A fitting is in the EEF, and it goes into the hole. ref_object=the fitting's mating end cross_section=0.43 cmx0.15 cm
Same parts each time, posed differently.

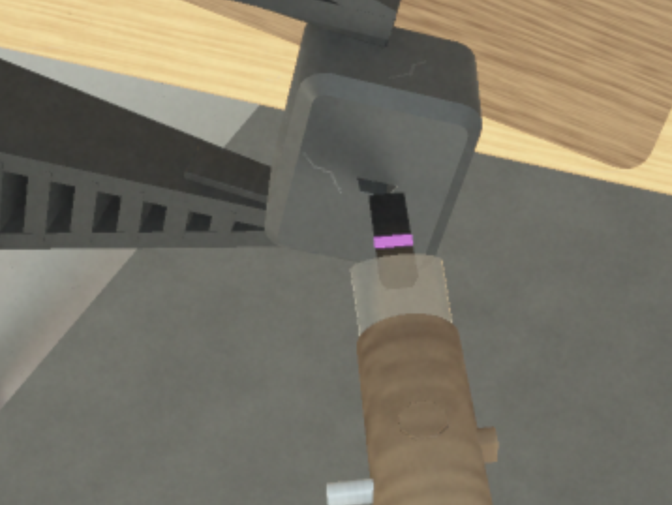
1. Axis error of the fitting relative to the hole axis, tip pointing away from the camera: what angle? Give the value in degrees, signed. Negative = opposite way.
-1

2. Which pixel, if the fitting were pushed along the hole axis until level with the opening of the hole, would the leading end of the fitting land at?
(386,191)

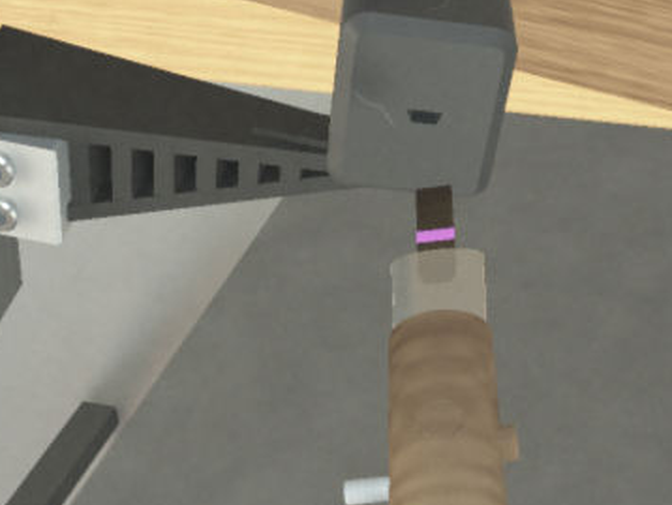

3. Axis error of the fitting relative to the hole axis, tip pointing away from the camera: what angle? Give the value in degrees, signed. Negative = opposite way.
-2

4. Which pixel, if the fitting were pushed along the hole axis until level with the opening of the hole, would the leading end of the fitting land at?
(431,121)
